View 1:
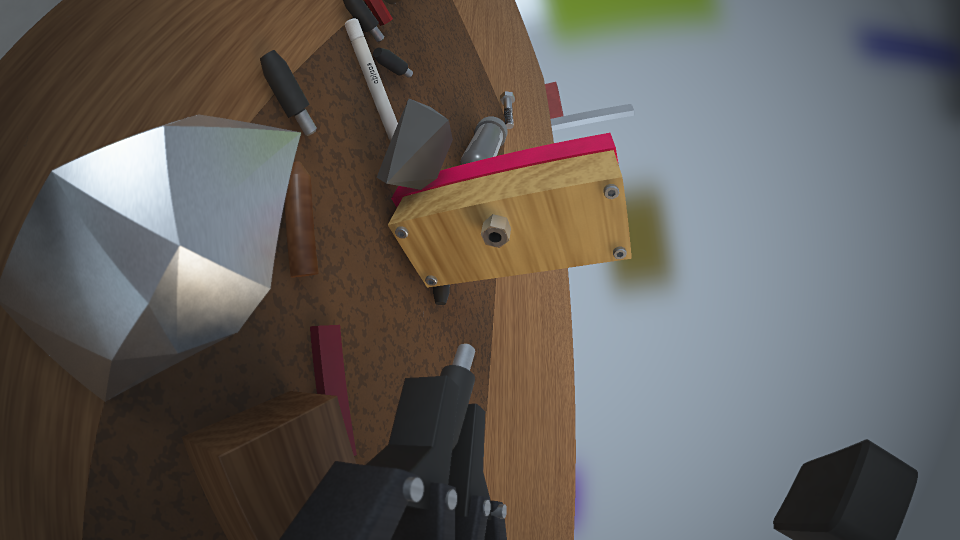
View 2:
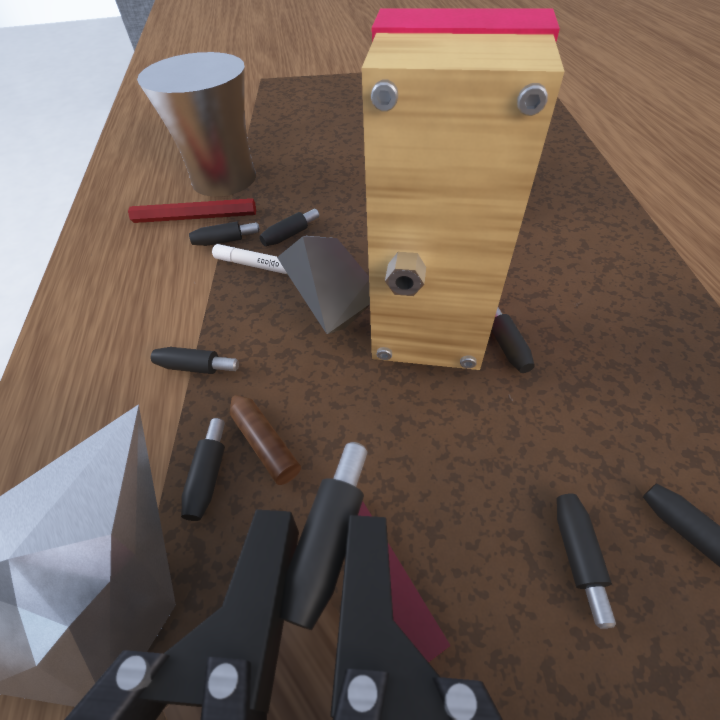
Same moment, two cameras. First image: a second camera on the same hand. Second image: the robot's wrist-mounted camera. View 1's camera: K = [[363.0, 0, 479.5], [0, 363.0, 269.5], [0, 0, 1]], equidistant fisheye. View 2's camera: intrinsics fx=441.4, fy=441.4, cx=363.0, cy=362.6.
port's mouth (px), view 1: [495, 237]
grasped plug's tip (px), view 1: [467, 347]
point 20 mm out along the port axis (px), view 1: [488, 270]
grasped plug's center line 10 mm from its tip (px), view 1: [459, 373]
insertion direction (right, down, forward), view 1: [0.15, -0.71, 0.69]
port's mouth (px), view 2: [404, 282]
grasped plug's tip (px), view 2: [357, 446]
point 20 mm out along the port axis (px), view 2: [397, 329]
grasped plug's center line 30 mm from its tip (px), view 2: [311, 577]
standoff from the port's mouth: 59.2 mm
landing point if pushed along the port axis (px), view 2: [388, 280]
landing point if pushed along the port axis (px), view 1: [492, 227]

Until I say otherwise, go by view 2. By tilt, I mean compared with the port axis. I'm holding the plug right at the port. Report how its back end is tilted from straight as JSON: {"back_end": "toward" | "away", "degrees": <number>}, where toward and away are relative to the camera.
{"back_end": "away", "degrees": 1.6}

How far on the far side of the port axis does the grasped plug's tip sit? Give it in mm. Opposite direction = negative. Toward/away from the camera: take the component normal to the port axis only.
0.0

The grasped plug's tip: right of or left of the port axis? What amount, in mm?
left, 5.3 mm

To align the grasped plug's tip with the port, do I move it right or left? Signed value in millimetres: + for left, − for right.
-5.3

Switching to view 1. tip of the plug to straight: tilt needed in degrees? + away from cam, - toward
-6.9°

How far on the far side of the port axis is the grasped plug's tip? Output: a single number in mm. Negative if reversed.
-4.9
